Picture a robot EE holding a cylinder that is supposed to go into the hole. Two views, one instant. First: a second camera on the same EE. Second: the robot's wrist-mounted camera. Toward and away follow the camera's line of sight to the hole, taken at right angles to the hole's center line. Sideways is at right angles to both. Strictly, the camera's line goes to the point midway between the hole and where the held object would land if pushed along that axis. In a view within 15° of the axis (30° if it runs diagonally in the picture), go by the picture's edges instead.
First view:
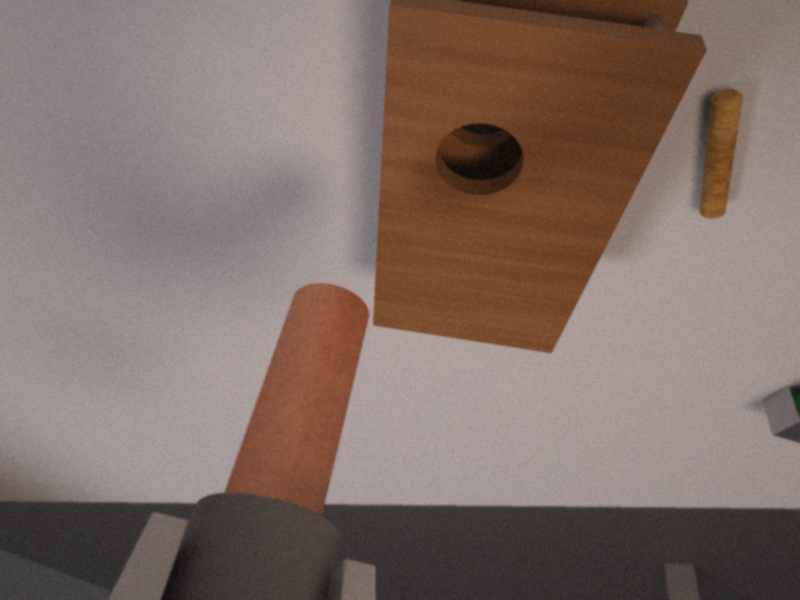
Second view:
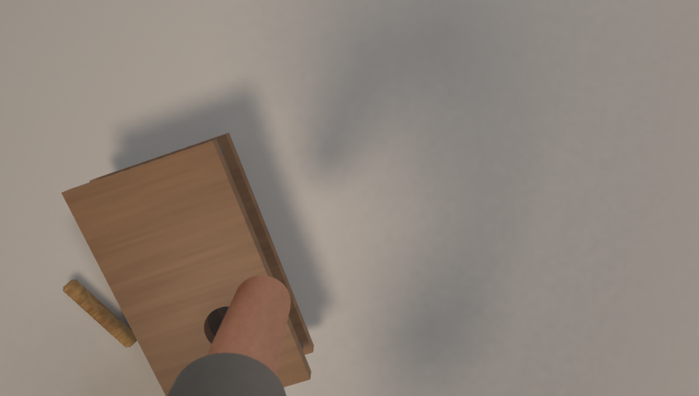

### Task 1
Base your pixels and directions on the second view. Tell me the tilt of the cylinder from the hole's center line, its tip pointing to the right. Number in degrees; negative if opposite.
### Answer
-1
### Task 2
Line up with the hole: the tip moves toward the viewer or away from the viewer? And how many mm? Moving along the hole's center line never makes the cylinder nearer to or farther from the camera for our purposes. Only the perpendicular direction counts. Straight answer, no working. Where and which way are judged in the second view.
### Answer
36.3 mm away
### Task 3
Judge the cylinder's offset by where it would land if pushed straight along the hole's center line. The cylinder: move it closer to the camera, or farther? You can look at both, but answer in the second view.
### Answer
Farther
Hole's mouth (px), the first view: (479, 161)
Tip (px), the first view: (331, 308)
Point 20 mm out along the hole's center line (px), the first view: (474, 217)
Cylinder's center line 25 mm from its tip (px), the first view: (303, 401)
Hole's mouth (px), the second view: (229, 329)
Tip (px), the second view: (262, 301)
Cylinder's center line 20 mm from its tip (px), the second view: (252, 333)
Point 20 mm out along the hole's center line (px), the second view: (217, 357)
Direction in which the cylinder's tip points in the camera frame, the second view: [-0.02, -0.27, 0.96]
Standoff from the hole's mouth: 34.4 mm
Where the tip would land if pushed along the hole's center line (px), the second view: (276, 261)
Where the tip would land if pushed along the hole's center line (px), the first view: (358, 211)
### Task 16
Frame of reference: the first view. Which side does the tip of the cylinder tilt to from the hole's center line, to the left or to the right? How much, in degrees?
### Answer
1° right
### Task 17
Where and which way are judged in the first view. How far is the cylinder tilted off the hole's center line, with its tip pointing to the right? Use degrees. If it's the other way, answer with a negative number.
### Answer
+1
